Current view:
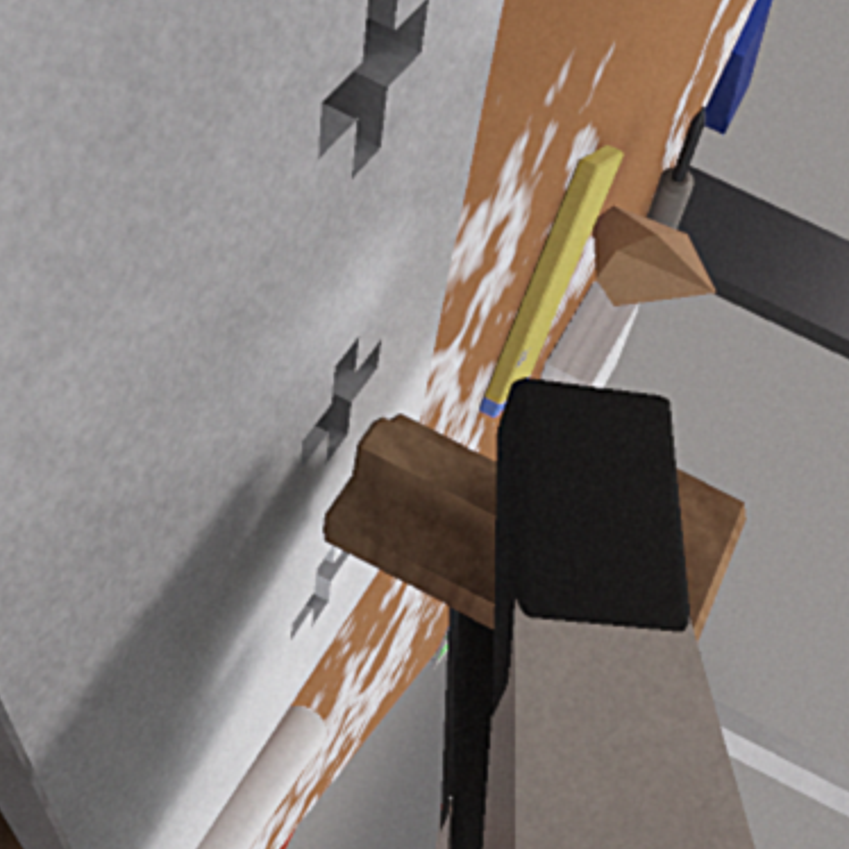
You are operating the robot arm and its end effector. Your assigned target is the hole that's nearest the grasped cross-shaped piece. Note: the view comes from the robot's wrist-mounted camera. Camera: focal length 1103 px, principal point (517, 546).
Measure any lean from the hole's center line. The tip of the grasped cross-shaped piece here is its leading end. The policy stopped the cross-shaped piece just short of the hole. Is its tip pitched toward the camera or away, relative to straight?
Its tip is pitched toward the camera.

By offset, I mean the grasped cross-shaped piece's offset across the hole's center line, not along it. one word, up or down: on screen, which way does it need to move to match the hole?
up

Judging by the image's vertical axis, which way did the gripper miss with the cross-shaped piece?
Down

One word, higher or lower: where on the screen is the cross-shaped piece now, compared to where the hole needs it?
lower

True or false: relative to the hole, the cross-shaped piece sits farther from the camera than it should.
True

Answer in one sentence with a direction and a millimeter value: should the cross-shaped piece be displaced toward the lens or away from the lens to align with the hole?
It should be displaced 3.4 mm toward the lens.

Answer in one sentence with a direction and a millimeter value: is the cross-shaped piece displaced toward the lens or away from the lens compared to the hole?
It is displaced 3.4 mm away from the lens.
